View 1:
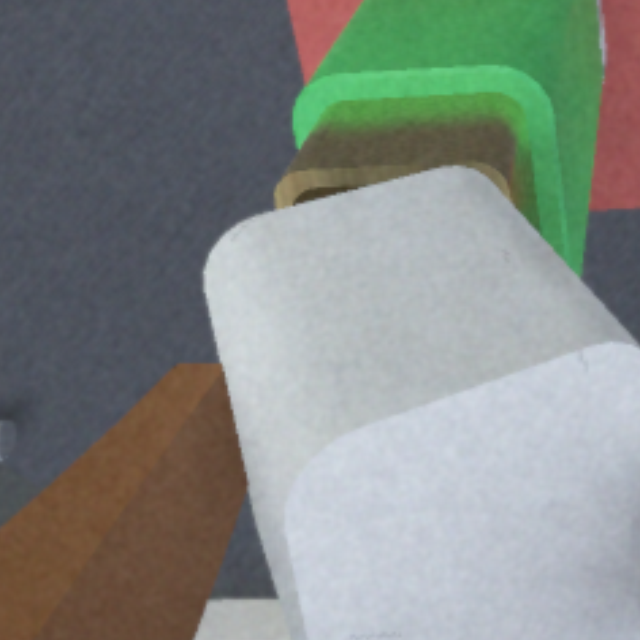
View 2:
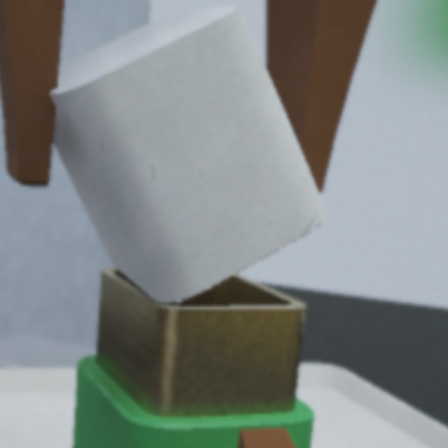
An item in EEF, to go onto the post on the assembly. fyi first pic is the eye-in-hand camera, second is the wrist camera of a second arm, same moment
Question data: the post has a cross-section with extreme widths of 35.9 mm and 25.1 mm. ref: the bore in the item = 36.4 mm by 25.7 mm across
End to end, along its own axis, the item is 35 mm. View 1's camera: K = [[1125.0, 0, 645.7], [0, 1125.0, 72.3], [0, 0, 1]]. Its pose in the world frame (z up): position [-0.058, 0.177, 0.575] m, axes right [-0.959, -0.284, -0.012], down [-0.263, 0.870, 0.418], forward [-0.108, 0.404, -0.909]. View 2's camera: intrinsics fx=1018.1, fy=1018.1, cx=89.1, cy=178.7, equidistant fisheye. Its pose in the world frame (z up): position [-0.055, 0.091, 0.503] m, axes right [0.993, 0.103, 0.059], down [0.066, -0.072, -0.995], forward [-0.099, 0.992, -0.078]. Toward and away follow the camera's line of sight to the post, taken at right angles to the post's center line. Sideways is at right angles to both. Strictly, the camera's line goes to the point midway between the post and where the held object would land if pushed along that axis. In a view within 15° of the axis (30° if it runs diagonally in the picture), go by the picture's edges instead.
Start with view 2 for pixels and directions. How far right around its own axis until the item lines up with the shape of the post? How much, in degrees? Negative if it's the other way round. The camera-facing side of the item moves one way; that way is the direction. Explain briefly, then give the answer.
Across its leading end, its midline runs from [132, 281] to [287, 197]
Matched to the post, that would run from [133, 282] to [285, 197]
So it's rolled about 3° left
Answer: 3
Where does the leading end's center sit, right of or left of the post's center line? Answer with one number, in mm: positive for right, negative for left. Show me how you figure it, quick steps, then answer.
Leading end at [211, 239], post at [197, 286]
Gap along the axis ≈ 7.8 mm
Pushed straight on, it lands at [207, 285]
Its miss has a component of 10.5 px right
Scale that way ≈ 6.02 px/mm
Offset = 10.5 / 6.02 = 1.7 mm
Answer: 1.7
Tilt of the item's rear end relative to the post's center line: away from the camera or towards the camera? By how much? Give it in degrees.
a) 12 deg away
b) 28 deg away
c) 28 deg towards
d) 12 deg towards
d
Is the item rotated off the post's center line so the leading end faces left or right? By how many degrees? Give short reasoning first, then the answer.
Leading end at [211, 239]
30 mm back along its center line: [136, 75]
If it were straight, that would be at [223, 57]
The difference has a component of 84.7 px left
At about 6.18 px/mm, that's 84.7 / 6.18 = 13.7 mm
Its rear end leans asin(13.7 / 30) = 27° that way, so its leading end points right
Answer: right, 27 deg
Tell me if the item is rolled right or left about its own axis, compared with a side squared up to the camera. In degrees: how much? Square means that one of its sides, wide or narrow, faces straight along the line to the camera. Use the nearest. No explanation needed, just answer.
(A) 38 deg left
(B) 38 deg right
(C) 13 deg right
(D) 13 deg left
C
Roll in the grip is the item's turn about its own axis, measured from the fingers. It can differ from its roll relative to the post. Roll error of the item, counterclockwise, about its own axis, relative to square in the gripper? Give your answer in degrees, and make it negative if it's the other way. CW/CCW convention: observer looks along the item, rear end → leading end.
0
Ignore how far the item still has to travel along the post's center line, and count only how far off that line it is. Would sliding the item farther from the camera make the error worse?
Yes
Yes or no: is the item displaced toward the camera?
No
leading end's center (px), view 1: [378, 359]
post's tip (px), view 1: [412, 306]
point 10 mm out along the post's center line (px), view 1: [392, 365]
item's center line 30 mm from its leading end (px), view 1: [481, 552]
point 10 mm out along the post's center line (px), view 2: [201, 226]
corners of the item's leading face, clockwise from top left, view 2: [104, 258], [244, 183], [340, 216], [167, 312]
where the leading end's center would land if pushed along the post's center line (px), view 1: [394, 313]
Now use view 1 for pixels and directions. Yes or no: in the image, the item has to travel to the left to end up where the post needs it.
No
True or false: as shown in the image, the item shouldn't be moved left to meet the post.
True
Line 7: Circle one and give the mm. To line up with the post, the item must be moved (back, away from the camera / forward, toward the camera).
Forward, toward the camera, 1.7 mm
